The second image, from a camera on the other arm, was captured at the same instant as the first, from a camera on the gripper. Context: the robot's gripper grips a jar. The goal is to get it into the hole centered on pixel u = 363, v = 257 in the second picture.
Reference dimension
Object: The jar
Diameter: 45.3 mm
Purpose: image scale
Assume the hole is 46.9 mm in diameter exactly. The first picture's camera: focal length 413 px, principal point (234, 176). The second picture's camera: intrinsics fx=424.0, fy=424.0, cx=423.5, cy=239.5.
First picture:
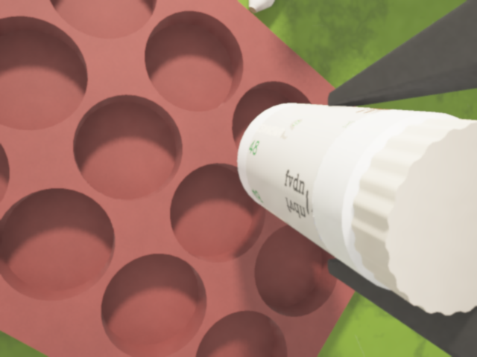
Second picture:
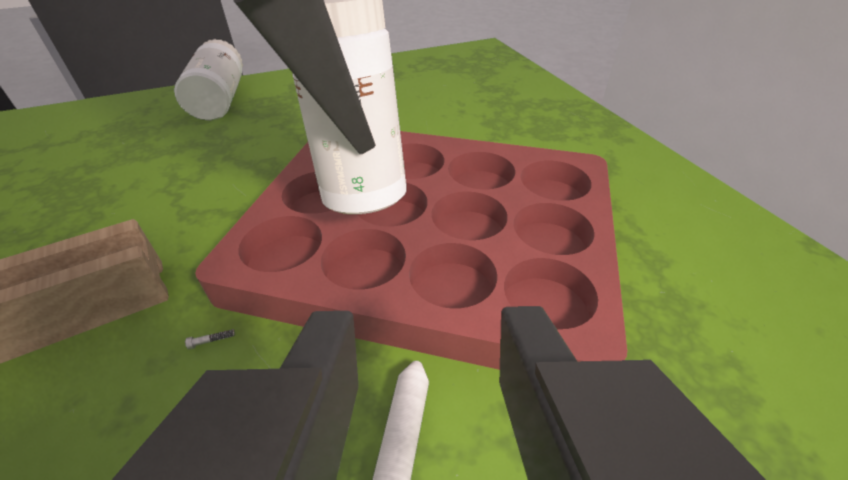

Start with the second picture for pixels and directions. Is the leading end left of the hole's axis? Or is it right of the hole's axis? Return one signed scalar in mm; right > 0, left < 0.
5.3

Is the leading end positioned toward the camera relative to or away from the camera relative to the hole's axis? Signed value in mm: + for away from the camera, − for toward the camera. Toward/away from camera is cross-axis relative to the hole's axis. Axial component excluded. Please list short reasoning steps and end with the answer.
The second picture: leading end at (364, 195), hole at (363, 257)
The first picture: leading end at (286, 157), hole at (276, 128)
Let g be the gap along the axis, d the offset away from the second picture's camera, and s the offset to the right in the second picture
s ≈ 5.3 mm
In the second picture it looks 32.7 mm out along the axis: 0.71 g + 0.7 d - 0.01 s = 32.7
In the first picture it looks 13.1 mm across the axis (down is positive): 0.88 d - 0.47 s = 13.1
Solving: g = 28.7 mm, d = 17.7 mm
So: 17.7

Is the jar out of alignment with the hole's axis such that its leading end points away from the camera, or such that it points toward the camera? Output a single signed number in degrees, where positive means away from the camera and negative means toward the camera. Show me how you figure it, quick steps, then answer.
If it were straight, the jar would be seen about 53° from end-on
It's seen about 65° from end-on
Its tail end leans 65 - 53 = 12° away from the camera, so its leading end points toward the camera
So: -12

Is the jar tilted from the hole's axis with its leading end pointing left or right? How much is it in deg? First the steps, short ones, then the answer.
Leading end at (364, 195)
50 mm back along its center line: (348, 101)
If it were straight, that would be at (353, 108)
The difference has a component of 3.9 px left
At about 2.16 px/mm, that's 3.9 / 2.16 = 1.8 mm
Its tail end leans asin(1.8 / 50) = 2° that way, so its leading end points right
So: right, 2°
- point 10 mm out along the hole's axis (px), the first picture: (285, 125)
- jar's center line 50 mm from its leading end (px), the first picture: (356, 182)
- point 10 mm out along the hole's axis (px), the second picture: (361, 244)
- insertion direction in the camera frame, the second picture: [0.01, 0.73, 0.68]
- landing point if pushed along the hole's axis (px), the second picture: (369, 234)
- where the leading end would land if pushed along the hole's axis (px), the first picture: (261, 161)
